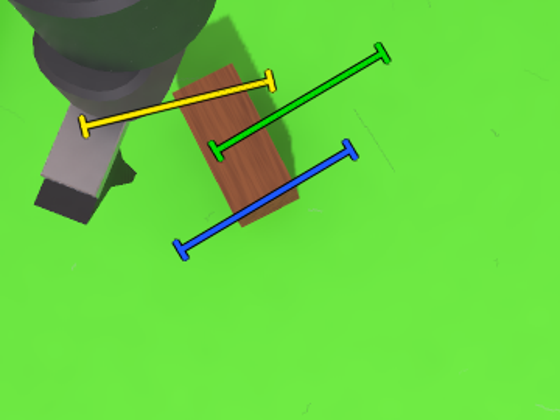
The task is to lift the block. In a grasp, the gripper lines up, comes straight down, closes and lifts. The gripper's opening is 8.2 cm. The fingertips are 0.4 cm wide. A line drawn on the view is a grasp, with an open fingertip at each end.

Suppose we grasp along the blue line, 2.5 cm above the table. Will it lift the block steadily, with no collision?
Yes.
